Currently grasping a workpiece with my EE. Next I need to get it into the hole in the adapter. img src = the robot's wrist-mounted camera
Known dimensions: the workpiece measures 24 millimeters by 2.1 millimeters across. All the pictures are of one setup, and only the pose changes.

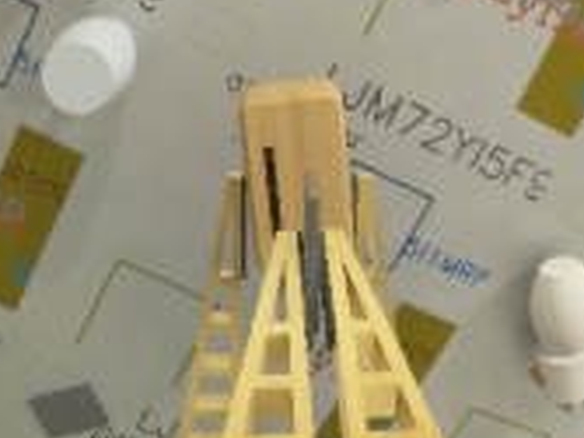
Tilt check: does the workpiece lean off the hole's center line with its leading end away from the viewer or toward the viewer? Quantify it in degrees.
Away, 8 deg
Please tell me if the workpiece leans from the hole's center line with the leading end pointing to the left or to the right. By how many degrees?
Right, 2 deg
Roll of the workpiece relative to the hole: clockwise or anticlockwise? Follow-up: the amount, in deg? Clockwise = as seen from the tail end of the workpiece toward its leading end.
Clockwise, 6 deg
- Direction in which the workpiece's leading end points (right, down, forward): [0.05, -0.02, 1.00]

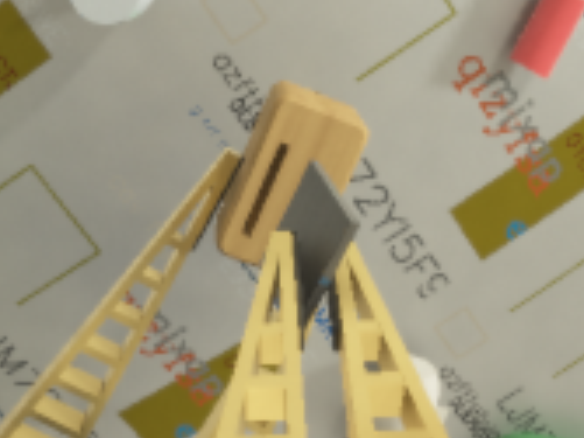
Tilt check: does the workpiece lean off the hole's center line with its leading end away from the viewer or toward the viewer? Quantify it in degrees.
Toward, 4 deg
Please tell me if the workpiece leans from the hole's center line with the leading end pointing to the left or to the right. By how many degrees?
Left, 6 deg
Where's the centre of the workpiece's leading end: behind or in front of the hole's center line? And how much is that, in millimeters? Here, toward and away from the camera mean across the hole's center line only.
In front, 3.0 mm
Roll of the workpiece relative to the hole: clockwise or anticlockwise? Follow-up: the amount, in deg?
Clockwise, 2 deg
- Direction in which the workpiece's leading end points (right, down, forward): [-0.14, -0.21, 0.97]

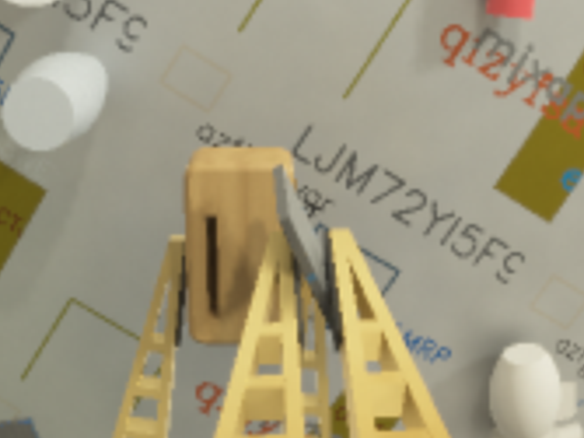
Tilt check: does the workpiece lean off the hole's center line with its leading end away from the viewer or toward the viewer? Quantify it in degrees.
Toward, 2 deg
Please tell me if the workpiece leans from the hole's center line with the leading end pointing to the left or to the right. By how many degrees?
Left, 1 deg
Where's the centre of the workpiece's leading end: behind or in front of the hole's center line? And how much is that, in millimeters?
In front, 15.0 mm
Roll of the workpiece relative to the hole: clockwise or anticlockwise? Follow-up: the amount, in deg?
Anticlockwise, 24 deg
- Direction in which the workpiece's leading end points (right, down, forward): [0.00, -0.16, 0.99]

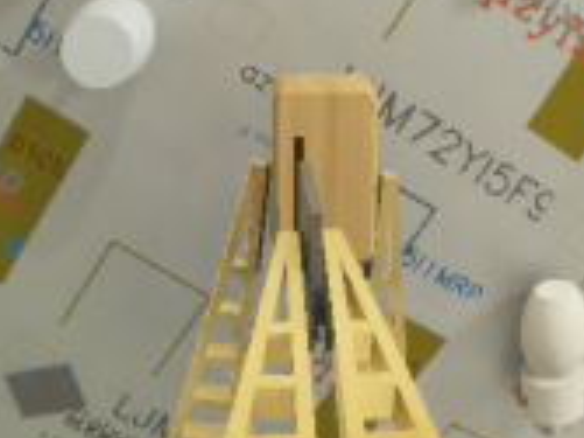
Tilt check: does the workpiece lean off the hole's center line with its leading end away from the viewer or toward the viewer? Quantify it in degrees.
0 deg
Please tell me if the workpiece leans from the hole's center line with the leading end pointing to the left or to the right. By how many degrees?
0 deg
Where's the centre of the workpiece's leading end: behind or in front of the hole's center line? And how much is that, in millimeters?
0.0 mm
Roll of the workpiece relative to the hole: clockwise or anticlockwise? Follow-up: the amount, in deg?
0 deg
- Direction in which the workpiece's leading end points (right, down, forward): [0.00, -0.16, 0.99]

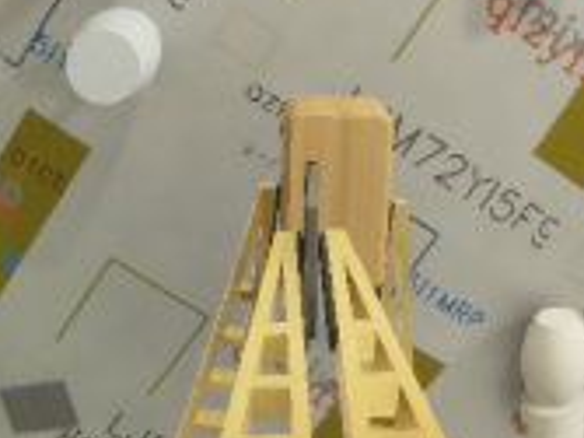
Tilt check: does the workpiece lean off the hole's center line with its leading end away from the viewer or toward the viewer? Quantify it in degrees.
Away, 3 deg
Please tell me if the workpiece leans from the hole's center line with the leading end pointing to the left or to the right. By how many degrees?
Right, 5 deg
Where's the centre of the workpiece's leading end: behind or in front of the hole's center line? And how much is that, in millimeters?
In front, 2.8 mm
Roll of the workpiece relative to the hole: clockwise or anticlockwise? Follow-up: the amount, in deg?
Anticlockwise, 2 deg
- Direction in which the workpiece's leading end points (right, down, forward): [0.09, -0.10, 0.99]

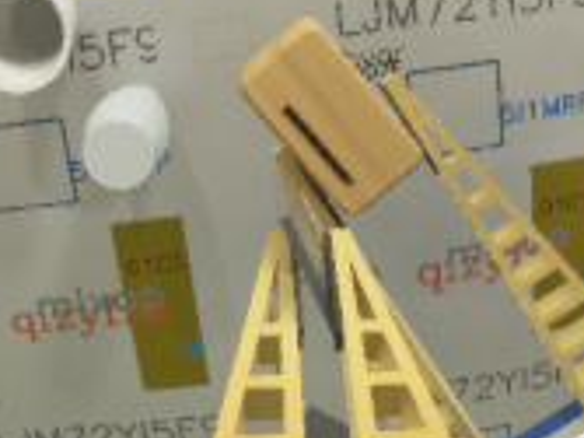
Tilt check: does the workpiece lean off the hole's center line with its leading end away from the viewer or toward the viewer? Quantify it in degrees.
Away, 1 deg
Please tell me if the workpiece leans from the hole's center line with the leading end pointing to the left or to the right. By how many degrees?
0 deg
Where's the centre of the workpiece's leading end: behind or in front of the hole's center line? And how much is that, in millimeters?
Behind, 7.6 mm
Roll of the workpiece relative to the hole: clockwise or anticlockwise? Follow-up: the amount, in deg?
Clockwise, 16 deg
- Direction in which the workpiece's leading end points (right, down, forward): [-0.01, -0.13, 0.99]

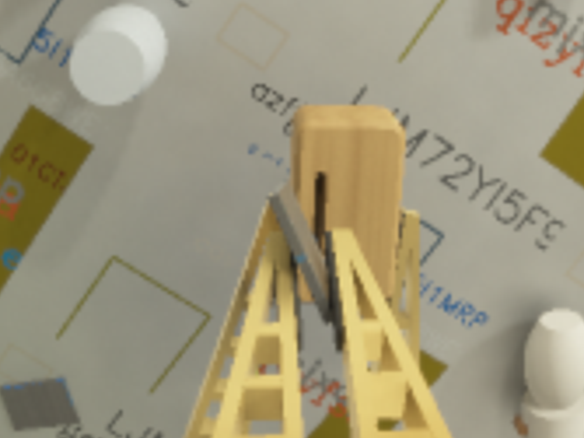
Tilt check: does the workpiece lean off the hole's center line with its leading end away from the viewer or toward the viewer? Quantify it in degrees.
Away, 14 deg
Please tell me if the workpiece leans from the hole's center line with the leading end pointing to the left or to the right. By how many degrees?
Right, 3 deg
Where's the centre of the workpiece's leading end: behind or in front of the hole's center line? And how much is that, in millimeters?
In front, 2.4 mm
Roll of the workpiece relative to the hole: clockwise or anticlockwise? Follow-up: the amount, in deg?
Anticlockwise, 26 deg
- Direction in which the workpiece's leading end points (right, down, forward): [0.10, 0.07, 0.99]

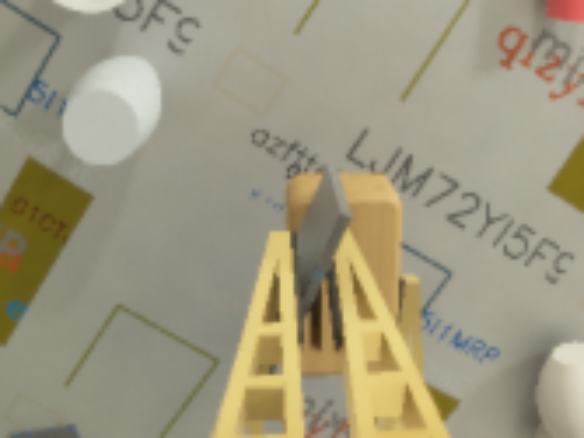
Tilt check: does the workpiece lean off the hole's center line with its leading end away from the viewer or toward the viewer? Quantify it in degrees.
Away, 1 deg
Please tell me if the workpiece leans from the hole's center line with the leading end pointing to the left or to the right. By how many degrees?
0 deg
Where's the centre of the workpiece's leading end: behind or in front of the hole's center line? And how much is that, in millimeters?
In front, 19.0 mm
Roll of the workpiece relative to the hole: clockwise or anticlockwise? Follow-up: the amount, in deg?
Clockwise, 23 deg
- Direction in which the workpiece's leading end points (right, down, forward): [0.02, -0.14, 0.99]
